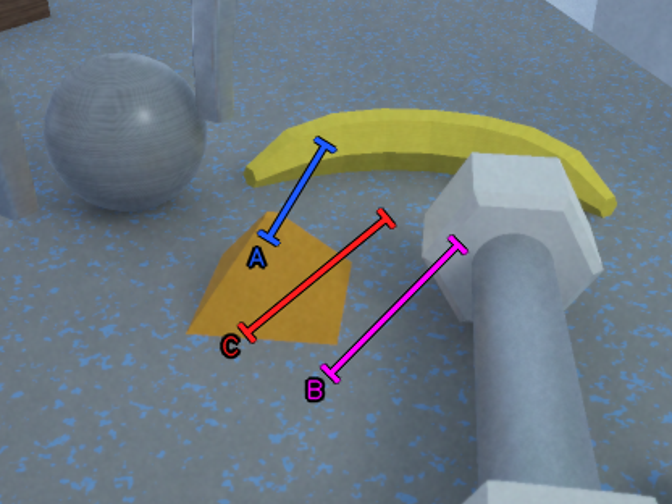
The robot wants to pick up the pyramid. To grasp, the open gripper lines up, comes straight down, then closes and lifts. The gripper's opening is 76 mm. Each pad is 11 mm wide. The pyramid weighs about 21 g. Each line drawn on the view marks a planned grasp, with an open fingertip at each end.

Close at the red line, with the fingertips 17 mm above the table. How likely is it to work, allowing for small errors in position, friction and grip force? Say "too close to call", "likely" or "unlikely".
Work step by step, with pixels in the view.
Open fingertips: (246, 332) and (386, 218)
Way in: clear.
The fingers overlap it by 1 mm from their tips.
They only catch its edge, so the first finger pushes it aside.
Answer: unlikely
